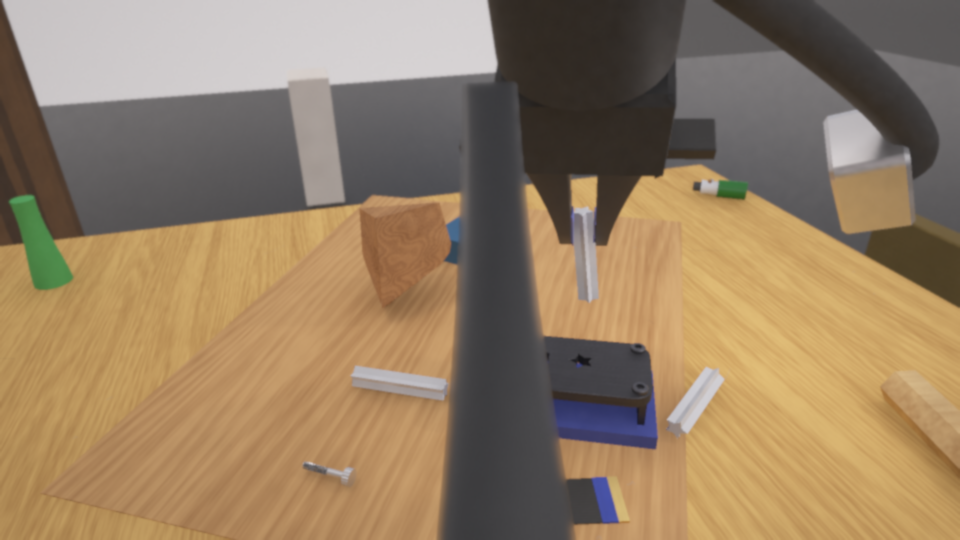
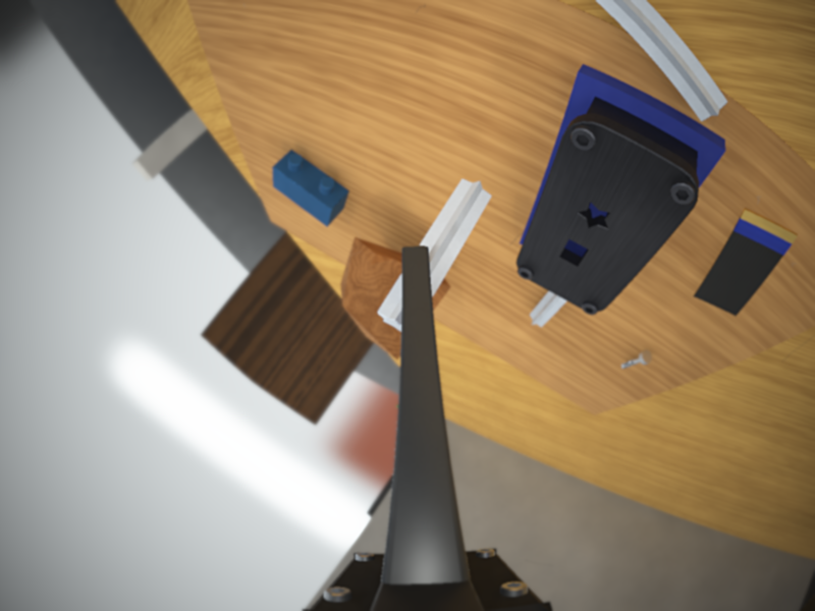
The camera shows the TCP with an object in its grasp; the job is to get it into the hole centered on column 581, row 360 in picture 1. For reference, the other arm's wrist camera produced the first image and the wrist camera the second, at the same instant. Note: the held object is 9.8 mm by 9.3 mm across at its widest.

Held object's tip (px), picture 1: (588, 297)
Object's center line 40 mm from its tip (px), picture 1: (582, 223)
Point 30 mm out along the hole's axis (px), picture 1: (585, 303)
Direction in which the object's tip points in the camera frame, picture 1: [0.14, 0.87, 0.48]
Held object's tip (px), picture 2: (475, 189)
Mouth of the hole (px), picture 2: (594, 217)
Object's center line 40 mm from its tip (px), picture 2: (406, 303)
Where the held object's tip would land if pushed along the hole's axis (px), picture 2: (493, 165)
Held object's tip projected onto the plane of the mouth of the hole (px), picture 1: (586, 319)
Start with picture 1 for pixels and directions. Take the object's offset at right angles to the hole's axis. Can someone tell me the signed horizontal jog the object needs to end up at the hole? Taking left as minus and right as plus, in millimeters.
-1.0 mm
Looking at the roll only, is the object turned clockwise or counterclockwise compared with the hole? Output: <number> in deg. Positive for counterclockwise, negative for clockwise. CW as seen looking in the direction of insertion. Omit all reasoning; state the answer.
24
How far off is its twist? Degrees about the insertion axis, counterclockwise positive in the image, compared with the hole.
+24
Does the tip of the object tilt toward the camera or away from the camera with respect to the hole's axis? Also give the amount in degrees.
Away, 2°
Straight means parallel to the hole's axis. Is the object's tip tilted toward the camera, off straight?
No.
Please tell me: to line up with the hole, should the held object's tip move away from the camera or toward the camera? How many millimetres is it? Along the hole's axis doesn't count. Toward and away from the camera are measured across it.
Toward, 34.7 mm
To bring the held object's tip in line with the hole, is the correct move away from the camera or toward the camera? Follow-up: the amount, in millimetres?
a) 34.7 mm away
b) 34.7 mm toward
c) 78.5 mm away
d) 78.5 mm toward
b
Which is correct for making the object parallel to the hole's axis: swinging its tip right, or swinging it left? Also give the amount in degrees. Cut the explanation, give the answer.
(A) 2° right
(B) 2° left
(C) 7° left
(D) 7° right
C
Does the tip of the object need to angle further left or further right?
Further left
